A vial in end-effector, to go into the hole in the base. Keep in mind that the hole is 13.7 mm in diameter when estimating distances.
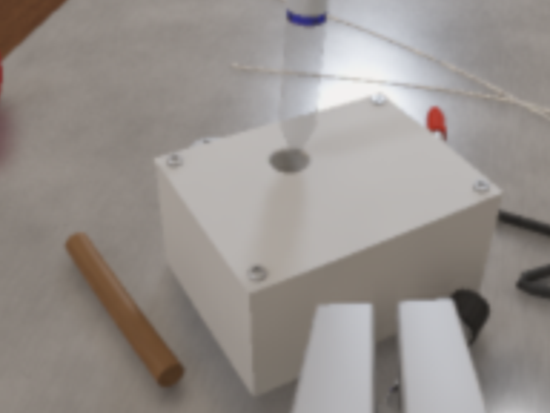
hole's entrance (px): x=289, y=160
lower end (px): x=295, y=152
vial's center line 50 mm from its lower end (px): x=306, y=19
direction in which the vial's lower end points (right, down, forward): [-0.10, 0.82, 0.56]
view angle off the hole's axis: 54 degrees
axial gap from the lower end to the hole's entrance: 1.2 mm
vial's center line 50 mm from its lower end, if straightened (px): x=298, y=21
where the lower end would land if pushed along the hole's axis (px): x=295, y=154

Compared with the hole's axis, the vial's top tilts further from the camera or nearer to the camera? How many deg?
further, 2 degrees

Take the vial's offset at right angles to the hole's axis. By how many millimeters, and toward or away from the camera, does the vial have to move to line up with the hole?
3.1 mm toward the camera.

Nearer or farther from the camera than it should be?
farther
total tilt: 3 degrees
